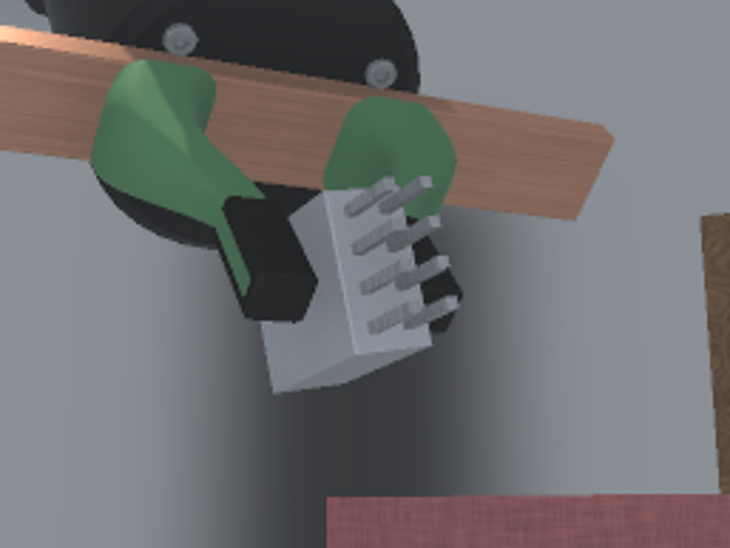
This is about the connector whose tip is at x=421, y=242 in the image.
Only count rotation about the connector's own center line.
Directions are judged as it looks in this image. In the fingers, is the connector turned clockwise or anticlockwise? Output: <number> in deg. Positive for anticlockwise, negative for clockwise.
10

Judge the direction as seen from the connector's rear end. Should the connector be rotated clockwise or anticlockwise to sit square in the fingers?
Anticlockwise

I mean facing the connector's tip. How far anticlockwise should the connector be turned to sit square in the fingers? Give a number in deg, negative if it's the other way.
-10

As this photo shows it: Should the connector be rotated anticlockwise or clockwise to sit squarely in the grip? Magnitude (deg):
Clockwise, 10°
